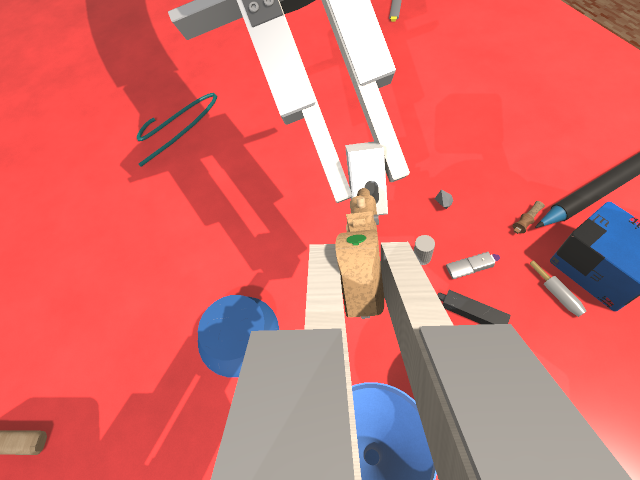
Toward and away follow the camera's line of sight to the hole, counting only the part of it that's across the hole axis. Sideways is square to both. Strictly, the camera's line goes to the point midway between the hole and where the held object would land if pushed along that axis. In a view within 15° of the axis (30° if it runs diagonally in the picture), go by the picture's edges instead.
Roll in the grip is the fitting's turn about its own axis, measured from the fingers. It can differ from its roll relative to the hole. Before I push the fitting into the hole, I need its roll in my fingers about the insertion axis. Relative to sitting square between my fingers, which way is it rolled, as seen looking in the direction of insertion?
Counterclockwise
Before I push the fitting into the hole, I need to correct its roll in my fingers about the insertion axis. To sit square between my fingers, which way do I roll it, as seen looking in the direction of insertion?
Clockwise
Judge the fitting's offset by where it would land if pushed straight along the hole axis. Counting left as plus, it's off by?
4.5 mm
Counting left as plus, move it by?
-4.5 mm
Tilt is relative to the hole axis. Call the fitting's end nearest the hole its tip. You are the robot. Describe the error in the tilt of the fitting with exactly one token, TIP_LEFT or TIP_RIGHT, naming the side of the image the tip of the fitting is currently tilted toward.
TIP_RIGHT
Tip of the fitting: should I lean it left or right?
Left.
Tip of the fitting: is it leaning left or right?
Right.
